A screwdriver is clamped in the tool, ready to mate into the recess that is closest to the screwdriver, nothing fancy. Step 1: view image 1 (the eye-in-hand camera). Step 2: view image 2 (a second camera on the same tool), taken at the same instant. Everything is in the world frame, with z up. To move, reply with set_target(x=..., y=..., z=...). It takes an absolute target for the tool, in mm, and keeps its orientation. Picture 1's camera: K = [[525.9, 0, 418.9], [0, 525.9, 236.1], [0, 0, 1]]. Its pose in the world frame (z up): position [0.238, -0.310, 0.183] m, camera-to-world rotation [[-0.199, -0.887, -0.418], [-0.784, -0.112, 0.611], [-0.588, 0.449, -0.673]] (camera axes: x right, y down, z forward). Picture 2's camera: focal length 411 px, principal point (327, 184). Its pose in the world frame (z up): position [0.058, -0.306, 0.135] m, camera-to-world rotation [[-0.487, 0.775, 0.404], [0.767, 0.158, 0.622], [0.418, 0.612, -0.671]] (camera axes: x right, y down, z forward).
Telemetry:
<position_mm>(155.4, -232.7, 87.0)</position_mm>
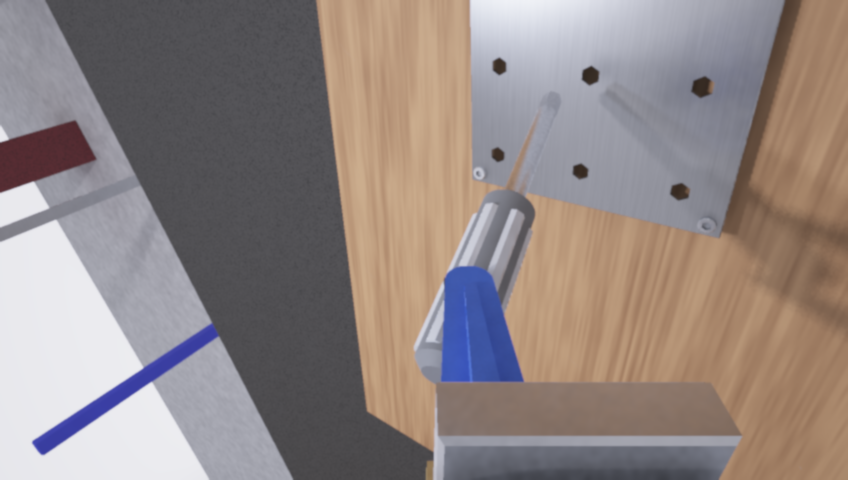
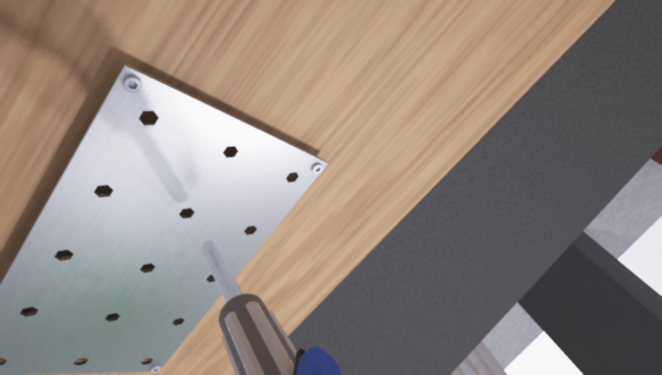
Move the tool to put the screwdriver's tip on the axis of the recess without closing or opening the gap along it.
set_target(x=157.3, y=-237.9, z=87.0)
